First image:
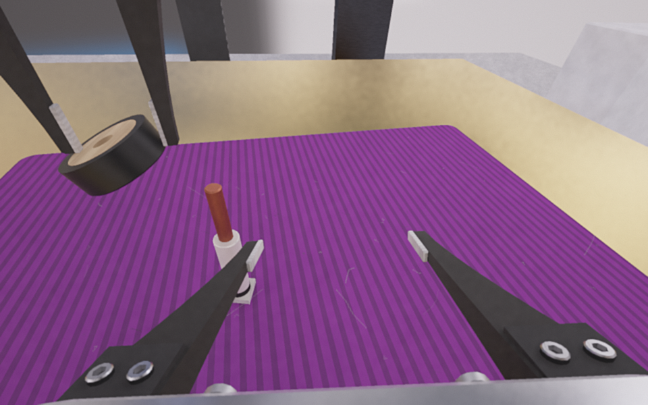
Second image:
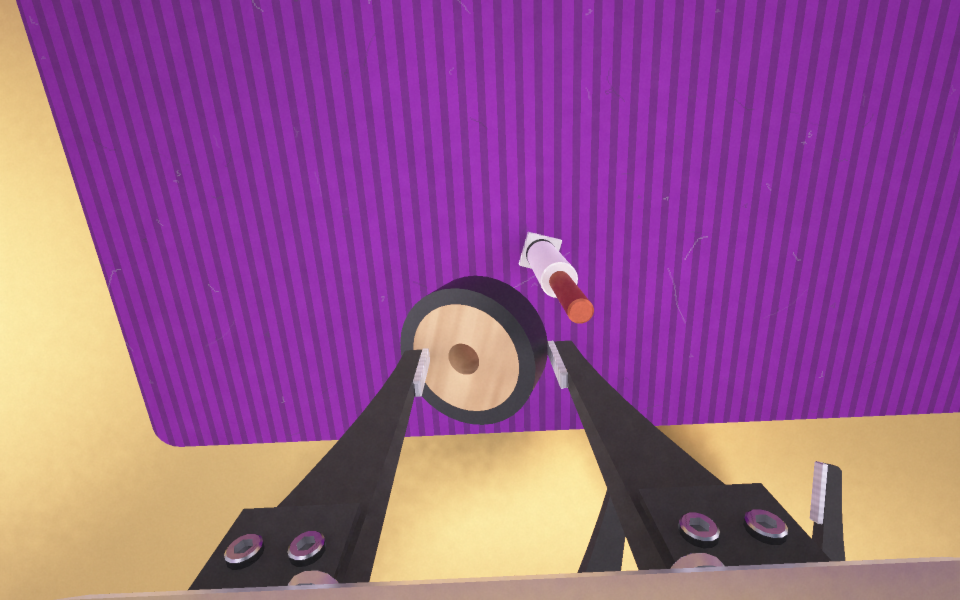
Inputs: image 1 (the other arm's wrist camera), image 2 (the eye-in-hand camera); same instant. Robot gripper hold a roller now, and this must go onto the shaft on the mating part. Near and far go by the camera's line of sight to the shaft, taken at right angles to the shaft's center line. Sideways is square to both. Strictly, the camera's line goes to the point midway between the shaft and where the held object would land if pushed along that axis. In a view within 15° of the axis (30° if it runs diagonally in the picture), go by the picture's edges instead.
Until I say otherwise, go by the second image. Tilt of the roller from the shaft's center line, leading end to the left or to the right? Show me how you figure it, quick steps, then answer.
Leading end at (482, 339)
10 mm back along its center line: (470, 352)
If it were straight, that would be at (483, 353)
The difference has a component of 12.5 px to the left
At about 3.43 px/mm, that's 12.5 / 3.43 = 3.6 mm
Its tail end leans asin(3.6 / 10) = 21° that way, so its leading end points to the right
Answer: right

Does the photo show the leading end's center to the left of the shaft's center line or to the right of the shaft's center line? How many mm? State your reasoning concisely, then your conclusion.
Leading end at (482, 339), shaft at (581, 311)
Gap along the axis ≈ 18.3 mm
Pushed straight on, it lands at (482, 318)
Its miss has a component of 95.6 px to the left
Scale that way ≈ 2.89 px/mm
Offset = 95.6 / 2.89 = 33.1 mm
Answer: left, 33.1 mm
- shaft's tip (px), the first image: (212, 187)
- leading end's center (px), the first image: (129, 165)
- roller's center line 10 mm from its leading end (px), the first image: (111, 149)
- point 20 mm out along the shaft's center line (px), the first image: (204, 155)
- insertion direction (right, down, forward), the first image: [-0.04, 0.76, 0.65]
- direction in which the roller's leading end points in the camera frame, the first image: [0.34, 0.66, 0.67]
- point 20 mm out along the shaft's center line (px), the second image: (596, 334)
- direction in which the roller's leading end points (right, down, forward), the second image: [0.39, -0.28, 0.87]
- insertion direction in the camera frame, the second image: [0.01, -0.30, 0.96]
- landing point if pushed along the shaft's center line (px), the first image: (143, 195)
